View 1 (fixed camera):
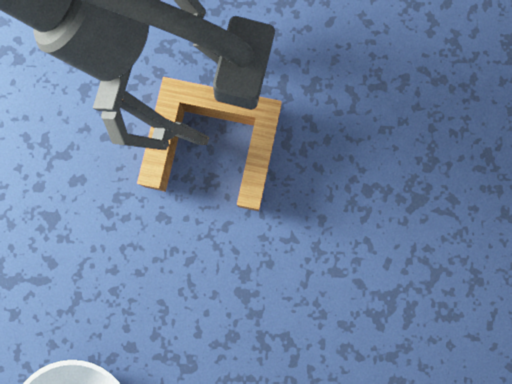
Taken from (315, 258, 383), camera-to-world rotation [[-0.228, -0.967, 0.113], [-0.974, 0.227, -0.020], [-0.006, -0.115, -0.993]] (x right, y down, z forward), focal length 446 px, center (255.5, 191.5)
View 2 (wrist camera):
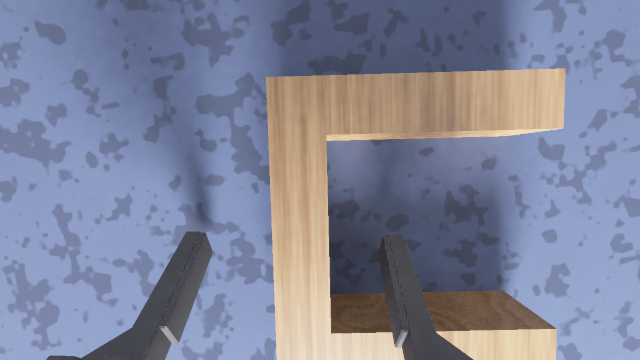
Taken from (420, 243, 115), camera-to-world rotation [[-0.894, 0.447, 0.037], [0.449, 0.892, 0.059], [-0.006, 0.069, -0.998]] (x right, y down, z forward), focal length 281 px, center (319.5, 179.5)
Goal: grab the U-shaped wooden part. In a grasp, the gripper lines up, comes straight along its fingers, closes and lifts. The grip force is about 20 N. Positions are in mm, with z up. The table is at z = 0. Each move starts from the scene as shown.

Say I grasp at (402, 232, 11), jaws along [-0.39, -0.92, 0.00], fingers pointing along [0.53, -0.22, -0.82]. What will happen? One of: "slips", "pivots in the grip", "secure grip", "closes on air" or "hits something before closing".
secure grip

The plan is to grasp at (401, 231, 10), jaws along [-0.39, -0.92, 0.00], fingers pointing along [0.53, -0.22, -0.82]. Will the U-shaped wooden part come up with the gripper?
Yes

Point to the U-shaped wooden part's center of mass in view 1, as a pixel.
(214, 134)
